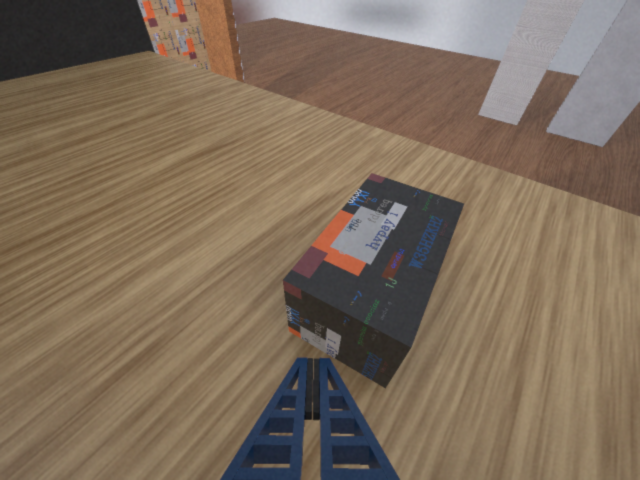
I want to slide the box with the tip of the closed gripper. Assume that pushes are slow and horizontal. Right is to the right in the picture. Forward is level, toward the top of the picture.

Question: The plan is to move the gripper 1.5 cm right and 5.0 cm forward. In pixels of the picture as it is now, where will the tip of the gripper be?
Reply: (341, 271)

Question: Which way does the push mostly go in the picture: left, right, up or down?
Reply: up

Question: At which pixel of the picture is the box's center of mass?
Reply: (377, 266)

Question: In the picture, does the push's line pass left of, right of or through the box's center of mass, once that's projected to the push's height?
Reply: Left of it

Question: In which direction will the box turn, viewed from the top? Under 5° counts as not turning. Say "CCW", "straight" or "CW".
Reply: CW
